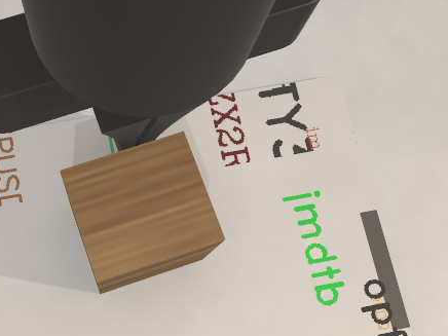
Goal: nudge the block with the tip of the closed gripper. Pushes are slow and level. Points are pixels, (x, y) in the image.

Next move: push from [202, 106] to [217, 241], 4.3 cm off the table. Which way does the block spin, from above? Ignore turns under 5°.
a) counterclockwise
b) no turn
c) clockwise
c
